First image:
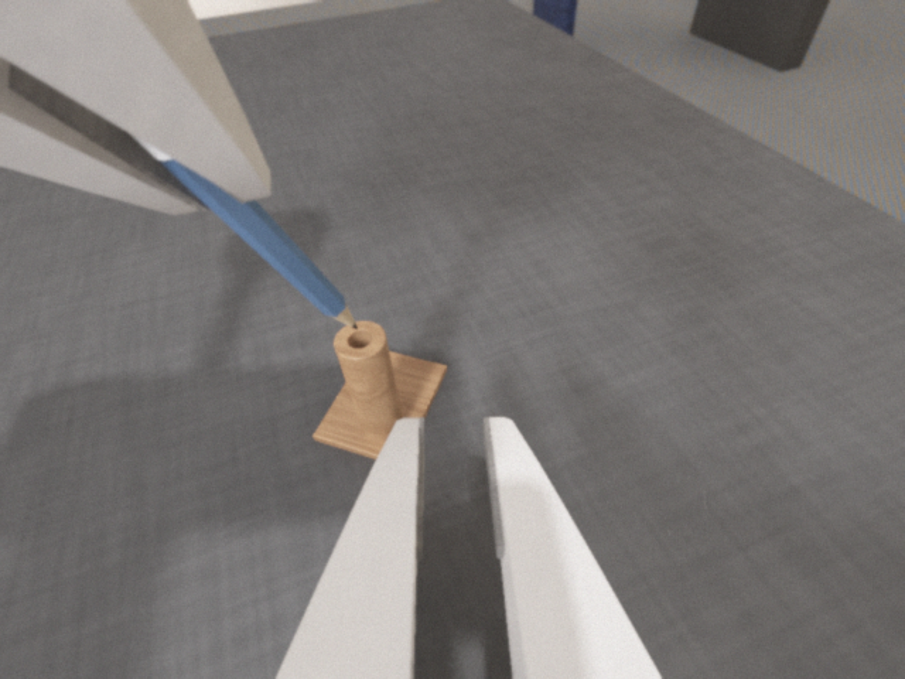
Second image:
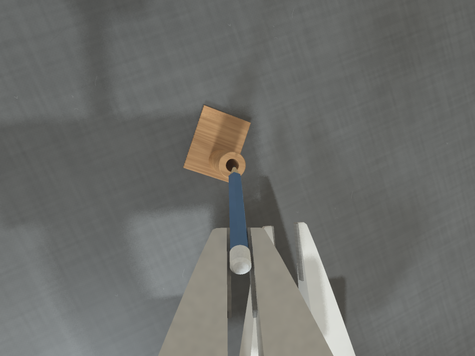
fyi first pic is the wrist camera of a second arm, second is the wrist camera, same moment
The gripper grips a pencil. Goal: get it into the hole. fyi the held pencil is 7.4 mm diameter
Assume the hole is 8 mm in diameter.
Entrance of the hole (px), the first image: (359, 338)
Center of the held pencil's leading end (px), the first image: (356, 328)
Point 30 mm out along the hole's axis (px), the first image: (339, 265)
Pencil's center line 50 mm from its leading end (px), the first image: (268, 239)
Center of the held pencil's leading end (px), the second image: (234, 166)
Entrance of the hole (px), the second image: (232, 165)
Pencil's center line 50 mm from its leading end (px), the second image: (237, 210)
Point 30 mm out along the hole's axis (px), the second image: (244, 169)
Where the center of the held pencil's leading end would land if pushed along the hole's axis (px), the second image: (232, 165)
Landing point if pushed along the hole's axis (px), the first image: (359, 339)
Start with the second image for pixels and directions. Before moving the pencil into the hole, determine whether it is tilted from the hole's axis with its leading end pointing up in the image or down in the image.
Up
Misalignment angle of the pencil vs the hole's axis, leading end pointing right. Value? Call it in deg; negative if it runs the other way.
10
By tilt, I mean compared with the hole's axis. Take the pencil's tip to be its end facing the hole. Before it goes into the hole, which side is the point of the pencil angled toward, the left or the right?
It's angled toward the right.
